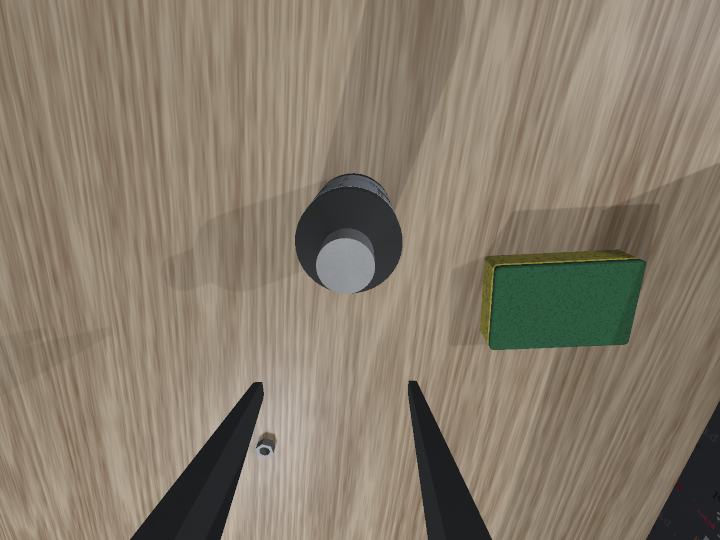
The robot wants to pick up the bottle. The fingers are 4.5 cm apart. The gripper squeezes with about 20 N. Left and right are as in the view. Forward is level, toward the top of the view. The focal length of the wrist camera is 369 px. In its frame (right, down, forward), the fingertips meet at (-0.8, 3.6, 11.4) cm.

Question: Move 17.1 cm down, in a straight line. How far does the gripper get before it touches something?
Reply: About 10.3 cm

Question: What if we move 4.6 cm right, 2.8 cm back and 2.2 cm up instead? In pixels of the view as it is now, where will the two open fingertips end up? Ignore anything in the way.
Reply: (414, 522) and (576, 522)

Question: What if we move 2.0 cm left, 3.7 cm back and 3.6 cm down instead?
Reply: (246, 404) and (349, 403)
